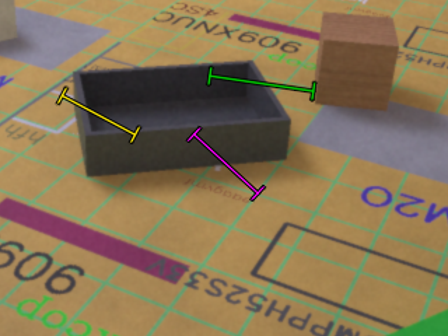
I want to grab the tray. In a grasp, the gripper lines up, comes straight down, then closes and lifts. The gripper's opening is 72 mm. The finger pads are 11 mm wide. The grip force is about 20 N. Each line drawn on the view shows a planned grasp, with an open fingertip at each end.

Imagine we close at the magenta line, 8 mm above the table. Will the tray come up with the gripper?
Yes.
